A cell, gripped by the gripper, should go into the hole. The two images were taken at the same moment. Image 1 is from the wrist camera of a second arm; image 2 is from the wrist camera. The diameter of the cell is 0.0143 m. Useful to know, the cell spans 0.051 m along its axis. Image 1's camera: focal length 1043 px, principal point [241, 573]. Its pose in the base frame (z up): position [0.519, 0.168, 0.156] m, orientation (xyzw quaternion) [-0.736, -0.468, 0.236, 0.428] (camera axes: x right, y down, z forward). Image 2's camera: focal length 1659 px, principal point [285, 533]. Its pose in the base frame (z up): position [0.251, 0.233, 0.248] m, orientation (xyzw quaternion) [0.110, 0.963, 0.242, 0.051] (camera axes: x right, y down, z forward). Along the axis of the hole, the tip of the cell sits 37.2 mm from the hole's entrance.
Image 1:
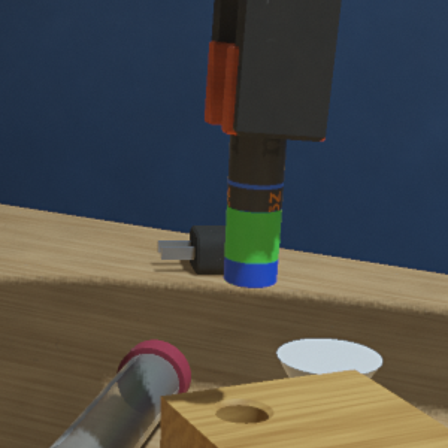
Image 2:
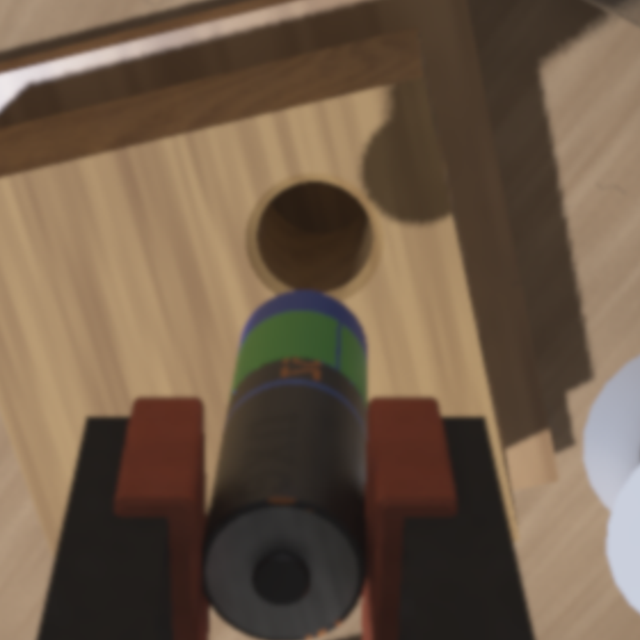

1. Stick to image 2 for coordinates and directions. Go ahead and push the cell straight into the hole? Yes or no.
Yes. It's lined up and straight, so slide it straight in.
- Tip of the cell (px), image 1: [250, 281]
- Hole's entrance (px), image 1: [242, 410]
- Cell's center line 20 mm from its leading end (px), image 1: [254, 203]
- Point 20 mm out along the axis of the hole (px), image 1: [246, 343]
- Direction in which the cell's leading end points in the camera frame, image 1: [-0.05, 0.85, 0.52]
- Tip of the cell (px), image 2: [303, 349]
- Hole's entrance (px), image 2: [314, 241]
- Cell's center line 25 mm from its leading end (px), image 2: [294, 447]
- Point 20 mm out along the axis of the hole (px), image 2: [309, 294]
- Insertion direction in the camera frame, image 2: [0.05, -0.48, 0.88]
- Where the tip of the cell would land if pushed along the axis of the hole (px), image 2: [314, 241]
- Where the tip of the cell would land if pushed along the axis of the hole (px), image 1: [242, 411]
